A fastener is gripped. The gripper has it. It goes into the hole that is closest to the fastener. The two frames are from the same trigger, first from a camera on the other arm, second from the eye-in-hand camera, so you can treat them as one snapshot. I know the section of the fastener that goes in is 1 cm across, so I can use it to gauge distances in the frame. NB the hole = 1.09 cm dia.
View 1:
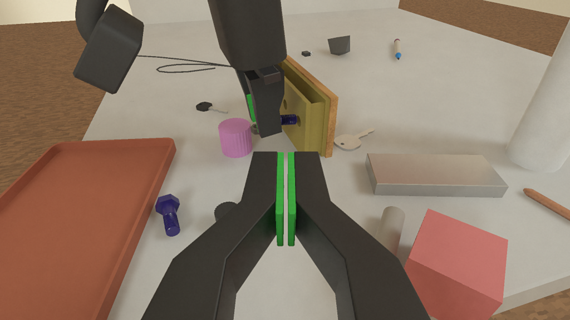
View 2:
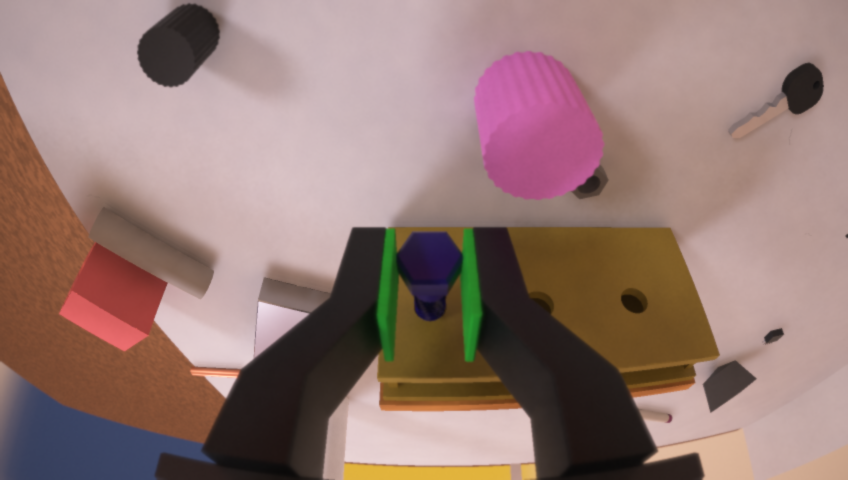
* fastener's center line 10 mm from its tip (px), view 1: (285, 119)
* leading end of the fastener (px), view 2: (430, 307)
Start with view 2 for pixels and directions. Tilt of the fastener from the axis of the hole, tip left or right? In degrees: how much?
0°
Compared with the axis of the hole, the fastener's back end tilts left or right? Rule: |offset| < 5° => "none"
none
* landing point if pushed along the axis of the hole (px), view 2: (430, 313)
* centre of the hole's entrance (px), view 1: (298, 121)
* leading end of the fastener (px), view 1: (295, 119)
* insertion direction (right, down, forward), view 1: [0.94, -0.21, 0.27]
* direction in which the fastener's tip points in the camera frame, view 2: [0.01, 0.54, 0.84]
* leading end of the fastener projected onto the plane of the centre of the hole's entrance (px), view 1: (298, 118)
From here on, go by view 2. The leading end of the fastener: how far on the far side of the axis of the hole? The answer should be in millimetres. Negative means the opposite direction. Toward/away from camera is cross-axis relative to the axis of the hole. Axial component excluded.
-3
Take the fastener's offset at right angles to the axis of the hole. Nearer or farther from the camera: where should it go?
farther
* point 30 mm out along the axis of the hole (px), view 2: (430, 249)
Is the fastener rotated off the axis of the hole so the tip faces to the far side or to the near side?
far side
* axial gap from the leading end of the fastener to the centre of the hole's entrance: 4 mm
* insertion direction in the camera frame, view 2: [0.00, 0.65, 0.76]
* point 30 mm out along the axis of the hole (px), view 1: (268, 127)
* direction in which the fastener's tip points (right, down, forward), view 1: [0.93, -0.11, 0.35]
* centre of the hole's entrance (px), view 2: (430, 306)
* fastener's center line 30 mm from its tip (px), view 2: (429, 261)
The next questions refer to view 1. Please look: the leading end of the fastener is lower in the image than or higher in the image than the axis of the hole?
higher
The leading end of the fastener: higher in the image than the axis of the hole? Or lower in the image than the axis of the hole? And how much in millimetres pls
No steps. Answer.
higher, 2 mm
